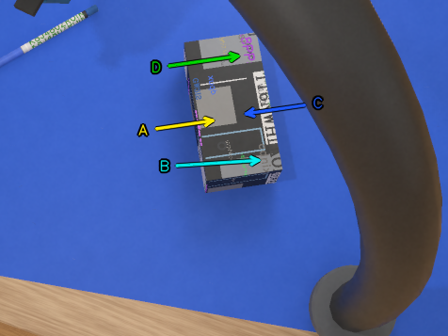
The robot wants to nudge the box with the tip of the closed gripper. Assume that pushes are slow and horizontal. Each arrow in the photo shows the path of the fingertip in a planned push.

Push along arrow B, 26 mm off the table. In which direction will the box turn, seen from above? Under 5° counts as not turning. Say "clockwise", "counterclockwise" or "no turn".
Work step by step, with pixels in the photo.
The push goes from [176, 165] to [258, 160].
In the photo, it goes mostly right.
The center of mass is at [230, 113].
The push's line passes below the center of mass.
Pushing right, below the center of mass, turns it counterclockwise.
Answer: counterclockwise
